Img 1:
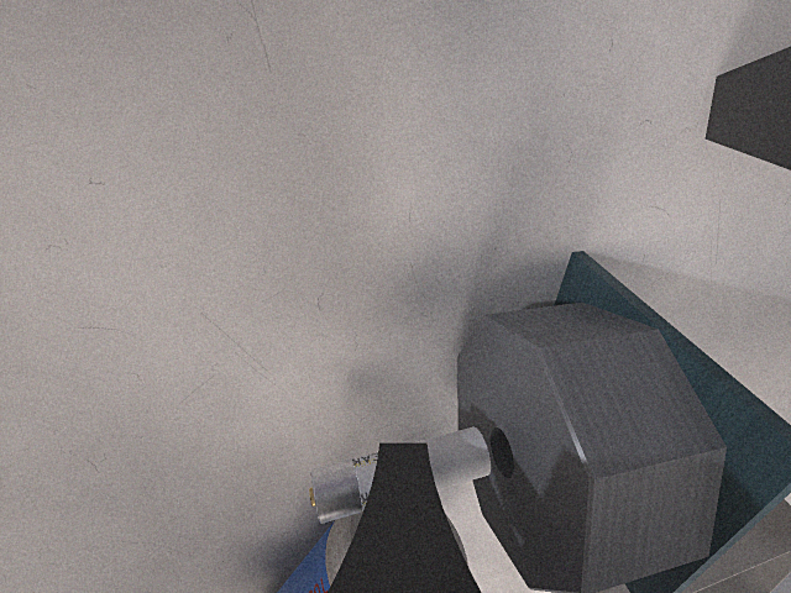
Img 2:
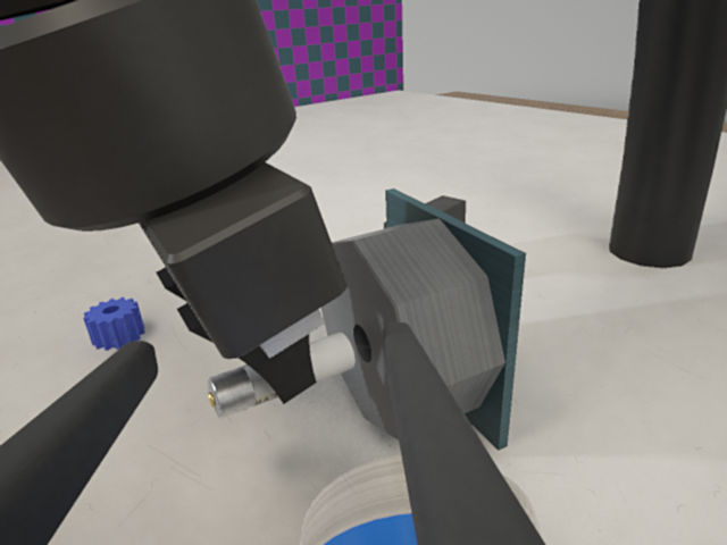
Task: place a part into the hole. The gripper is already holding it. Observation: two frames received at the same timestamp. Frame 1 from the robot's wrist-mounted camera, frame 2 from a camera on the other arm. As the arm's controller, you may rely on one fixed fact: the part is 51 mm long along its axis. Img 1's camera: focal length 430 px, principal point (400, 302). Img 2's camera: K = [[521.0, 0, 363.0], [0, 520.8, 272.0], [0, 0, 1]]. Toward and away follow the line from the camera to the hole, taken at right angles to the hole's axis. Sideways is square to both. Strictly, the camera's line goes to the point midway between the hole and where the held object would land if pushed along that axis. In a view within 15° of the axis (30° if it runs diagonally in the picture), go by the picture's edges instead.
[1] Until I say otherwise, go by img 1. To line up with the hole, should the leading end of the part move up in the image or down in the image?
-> down
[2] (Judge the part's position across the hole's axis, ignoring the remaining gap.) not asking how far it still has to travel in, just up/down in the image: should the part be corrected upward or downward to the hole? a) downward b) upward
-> a
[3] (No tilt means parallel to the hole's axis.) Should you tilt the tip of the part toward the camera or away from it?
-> away
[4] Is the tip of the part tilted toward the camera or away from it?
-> toward
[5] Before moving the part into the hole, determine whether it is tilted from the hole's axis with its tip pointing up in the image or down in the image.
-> up
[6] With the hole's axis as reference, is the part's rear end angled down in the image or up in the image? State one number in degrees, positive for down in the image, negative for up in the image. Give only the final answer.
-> +3.1
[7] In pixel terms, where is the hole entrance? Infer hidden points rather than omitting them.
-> (501, 452)
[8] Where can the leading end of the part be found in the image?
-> (481, 450)
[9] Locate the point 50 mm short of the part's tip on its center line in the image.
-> (315, 496)
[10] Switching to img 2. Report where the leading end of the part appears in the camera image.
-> (346, 350)
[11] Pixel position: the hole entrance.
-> (362, 343)
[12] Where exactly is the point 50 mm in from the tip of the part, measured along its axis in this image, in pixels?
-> (213, 398)
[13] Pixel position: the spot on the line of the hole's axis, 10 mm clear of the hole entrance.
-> (337, 351)
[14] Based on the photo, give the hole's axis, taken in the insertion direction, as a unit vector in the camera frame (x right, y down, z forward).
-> [0.89, -0.25, 0.39]
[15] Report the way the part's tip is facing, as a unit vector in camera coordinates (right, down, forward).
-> [0.86, -0.25, 0.45]
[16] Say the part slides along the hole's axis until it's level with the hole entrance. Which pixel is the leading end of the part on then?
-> (361, 345)
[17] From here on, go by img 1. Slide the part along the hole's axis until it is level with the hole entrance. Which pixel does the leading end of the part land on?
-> (500, 446)
